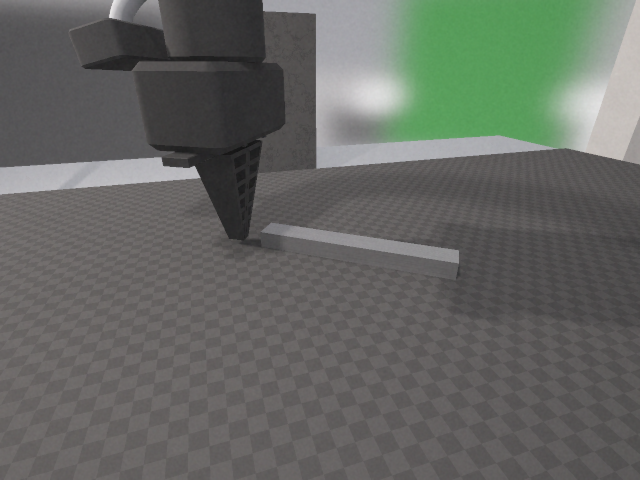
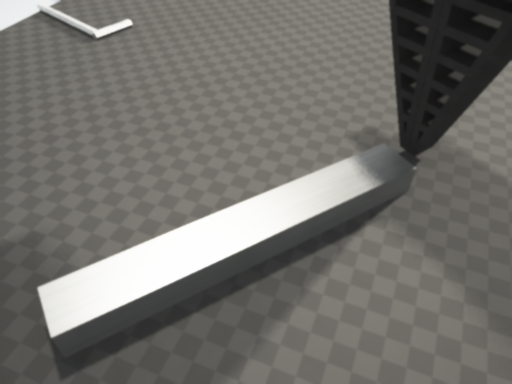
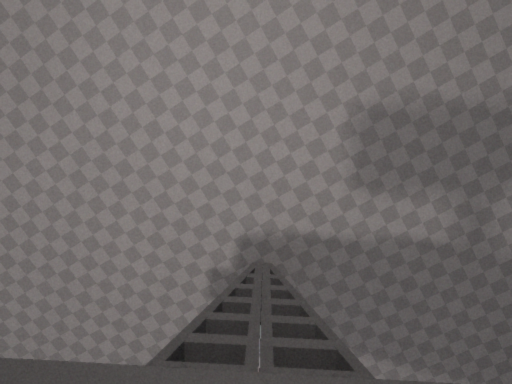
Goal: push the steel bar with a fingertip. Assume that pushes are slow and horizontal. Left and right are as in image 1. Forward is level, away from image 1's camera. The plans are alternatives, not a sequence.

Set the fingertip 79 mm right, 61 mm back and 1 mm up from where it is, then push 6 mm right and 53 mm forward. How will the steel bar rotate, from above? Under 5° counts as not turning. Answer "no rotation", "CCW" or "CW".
CW

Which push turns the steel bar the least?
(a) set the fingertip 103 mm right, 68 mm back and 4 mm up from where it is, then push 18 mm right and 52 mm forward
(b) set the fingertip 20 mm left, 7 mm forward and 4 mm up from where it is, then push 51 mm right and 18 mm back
(b)

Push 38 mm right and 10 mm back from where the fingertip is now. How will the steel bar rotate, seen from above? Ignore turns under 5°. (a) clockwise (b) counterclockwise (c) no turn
c

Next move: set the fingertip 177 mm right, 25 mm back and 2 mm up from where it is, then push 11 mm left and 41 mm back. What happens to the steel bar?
It slides, and turns clockwise by about 20° (seen from above).

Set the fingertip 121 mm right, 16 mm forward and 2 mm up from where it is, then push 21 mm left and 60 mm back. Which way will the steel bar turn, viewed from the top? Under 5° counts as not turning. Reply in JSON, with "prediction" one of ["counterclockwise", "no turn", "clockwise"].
{"prediction": "clockwise"}

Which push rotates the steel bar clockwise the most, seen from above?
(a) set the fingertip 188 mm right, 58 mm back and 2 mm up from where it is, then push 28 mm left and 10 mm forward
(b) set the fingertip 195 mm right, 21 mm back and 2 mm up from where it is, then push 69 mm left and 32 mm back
(b)

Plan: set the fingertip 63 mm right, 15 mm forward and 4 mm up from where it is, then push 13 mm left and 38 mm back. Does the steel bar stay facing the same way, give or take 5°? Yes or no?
No

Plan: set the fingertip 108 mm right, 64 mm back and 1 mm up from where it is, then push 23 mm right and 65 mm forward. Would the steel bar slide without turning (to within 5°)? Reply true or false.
false

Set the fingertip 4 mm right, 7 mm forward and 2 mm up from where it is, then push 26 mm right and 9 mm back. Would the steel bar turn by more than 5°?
No

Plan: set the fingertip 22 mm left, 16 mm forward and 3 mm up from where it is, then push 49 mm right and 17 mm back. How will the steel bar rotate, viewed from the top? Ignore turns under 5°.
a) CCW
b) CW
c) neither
c

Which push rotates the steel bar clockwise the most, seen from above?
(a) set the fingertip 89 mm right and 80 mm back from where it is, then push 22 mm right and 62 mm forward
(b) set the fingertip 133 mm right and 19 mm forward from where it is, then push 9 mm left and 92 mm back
(b)
